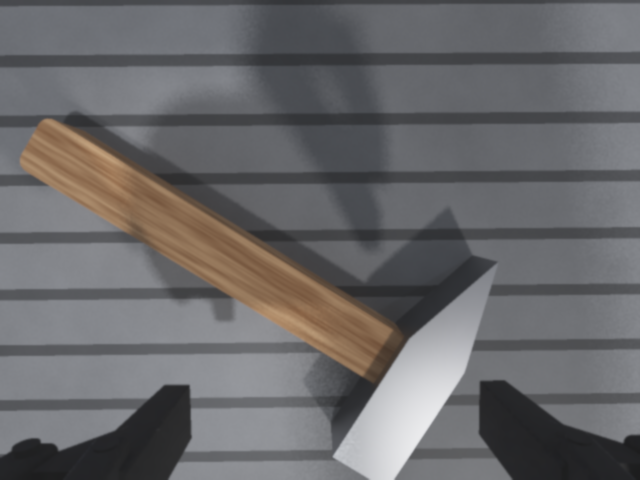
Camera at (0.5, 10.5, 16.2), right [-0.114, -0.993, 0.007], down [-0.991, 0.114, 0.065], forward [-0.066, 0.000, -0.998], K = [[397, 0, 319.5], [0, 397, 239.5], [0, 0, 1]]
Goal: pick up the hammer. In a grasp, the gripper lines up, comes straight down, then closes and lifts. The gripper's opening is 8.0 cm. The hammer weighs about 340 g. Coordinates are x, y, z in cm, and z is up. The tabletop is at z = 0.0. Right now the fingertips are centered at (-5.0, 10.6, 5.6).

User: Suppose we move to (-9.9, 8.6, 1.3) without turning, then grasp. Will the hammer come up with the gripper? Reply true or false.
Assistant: false
